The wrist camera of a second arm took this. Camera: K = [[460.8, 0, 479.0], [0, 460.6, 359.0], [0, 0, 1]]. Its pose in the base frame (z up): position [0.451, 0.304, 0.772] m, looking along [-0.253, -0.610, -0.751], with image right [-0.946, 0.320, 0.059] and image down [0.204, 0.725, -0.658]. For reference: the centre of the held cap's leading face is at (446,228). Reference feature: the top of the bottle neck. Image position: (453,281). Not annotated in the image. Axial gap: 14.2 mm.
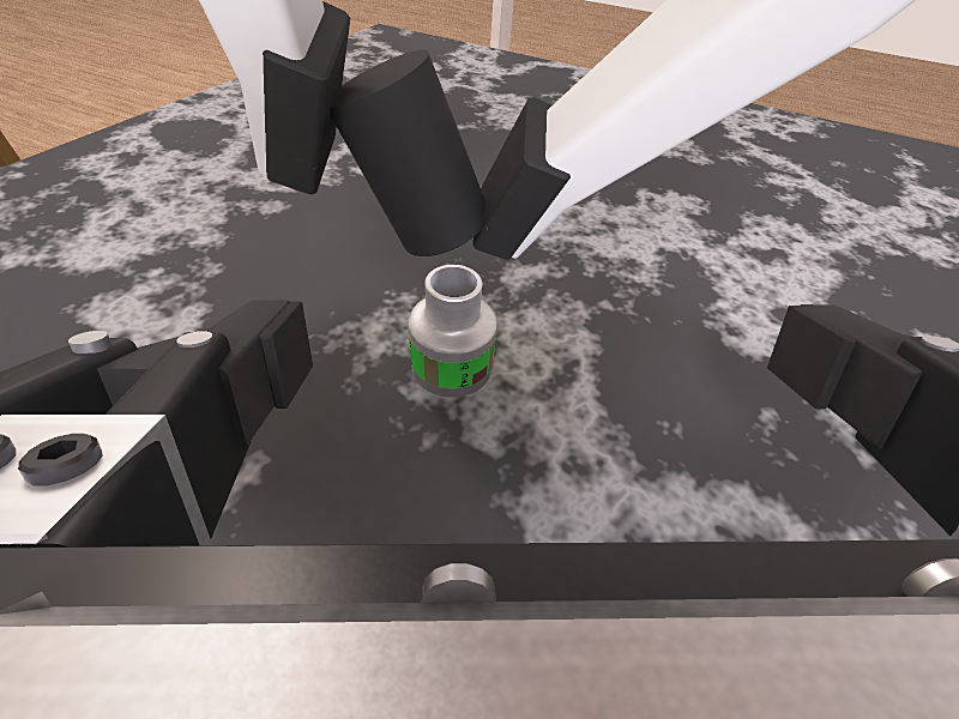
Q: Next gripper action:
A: Swing the held cap's tail end 23.5° right and 3.4° to the near side, pivoting on its leading end. Move the held cap 2 mm right. Then slide it straight on.
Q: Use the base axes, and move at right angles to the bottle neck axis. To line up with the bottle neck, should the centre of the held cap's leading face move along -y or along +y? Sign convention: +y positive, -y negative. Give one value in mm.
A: 1
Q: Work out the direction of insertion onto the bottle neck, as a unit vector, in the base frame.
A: [0.00, 0.00, -1.00]
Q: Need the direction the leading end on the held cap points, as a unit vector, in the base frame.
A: [-0.37, 0.17, -0.92]
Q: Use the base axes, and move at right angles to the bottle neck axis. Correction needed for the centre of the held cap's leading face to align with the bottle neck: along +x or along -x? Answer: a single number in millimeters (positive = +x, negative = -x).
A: -2
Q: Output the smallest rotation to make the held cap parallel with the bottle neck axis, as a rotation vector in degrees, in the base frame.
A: [-10, -22, 0]
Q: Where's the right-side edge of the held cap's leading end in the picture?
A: (489,212)
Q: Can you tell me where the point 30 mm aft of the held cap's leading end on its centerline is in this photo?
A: (376,79)
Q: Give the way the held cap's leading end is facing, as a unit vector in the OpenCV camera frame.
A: [0.35, 0.65, 0.68]
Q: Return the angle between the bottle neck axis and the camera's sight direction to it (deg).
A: 50.7°
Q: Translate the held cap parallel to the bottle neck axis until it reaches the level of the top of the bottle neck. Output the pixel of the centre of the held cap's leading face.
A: (445,280)
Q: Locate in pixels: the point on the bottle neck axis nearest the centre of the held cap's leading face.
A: (454,229)
